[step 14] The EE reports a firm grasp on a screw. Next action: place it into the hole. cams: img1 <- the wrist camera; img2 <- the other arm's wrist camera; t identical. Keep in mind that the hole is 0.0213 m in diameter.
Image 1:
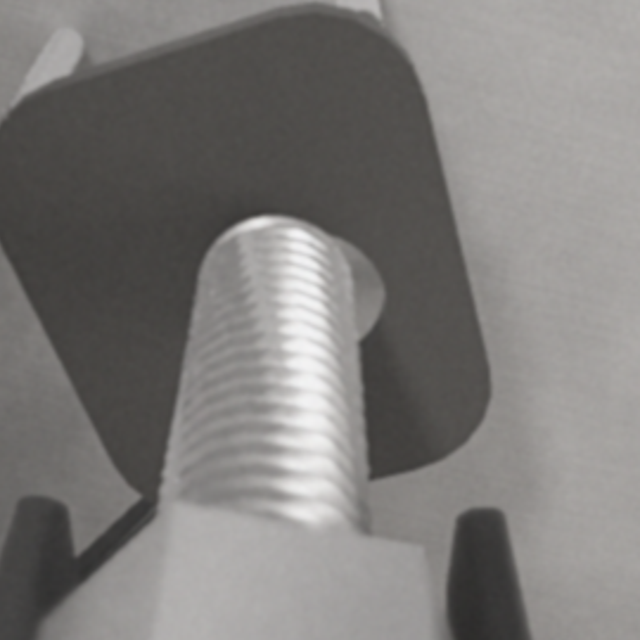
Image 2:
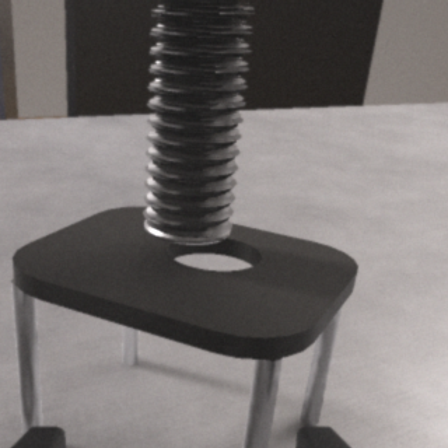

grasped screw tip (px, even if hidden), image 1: (276, 286)
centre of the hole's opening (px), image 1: (305, 307)
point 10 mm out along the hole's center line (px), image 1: (305, 345)
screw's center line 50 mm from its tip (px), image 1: (263, 544)
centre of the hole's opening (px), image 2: (214, 252)
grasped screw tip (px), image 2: (187, 230)
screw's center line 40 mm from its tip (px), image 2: (201, 28)
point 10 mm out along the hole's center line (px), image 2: (218, 208)
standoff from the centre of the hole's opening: 4.3 mm
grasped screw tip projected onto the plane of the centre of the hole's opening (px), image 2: (185, 249)
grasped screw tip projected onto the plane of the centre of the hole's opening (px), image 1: (276, 270)
